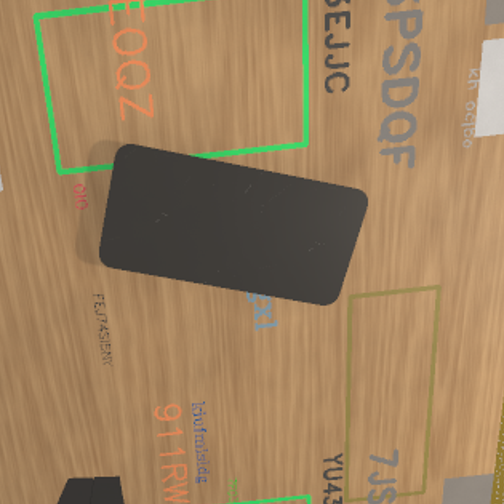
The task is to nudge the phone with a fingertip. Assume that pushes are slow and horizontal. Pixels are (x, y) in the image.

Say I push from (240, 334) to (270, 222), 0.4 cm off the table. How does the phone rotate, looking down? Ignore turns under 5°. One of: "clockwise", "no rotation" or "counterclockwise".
counterclockwise
